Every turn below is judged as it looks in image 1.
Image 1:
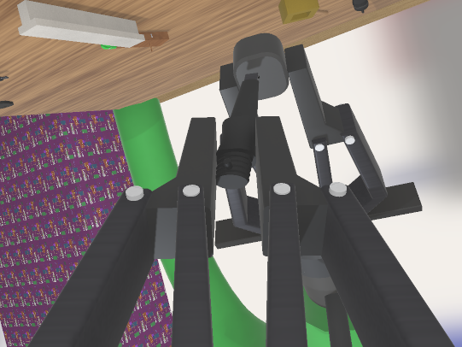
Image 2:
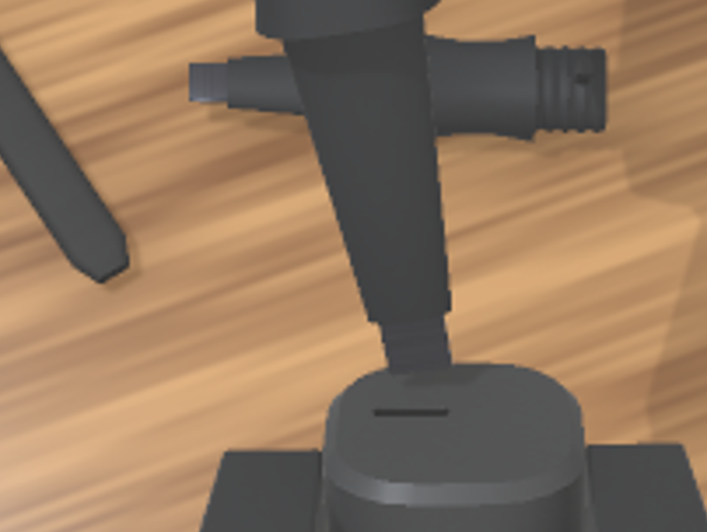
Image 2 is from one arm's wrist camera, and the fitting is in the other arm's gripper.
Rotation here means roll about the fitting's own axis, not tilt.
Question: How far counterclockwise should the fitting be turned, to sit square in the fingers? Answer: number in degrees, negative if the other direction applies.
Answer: -15

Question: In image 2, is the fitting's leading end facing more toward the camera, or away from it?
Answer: Away

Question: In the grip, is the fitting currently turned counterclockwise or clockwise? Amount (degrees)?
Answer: Counterclockwise, 15°
